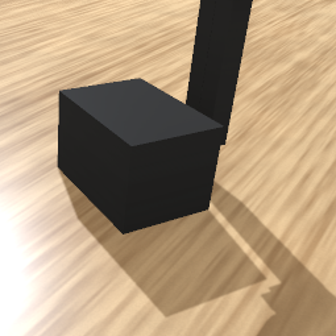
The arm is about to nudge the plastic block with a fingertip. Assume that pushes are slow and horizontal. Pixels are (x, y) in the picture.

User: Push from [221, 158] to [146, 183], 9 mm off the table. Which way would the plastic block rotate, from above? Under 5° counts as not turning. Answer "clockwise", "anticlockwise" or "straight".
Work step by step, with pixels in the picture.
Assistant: In the picture, it goes mostly left.
The center of mass is at [132, 148]. Projected to the push's height, it's at [130, 169].
The push's line passes below the center of mass.
Pushing left, below the center of mass, turns it clockwise.
Answer: clockwise
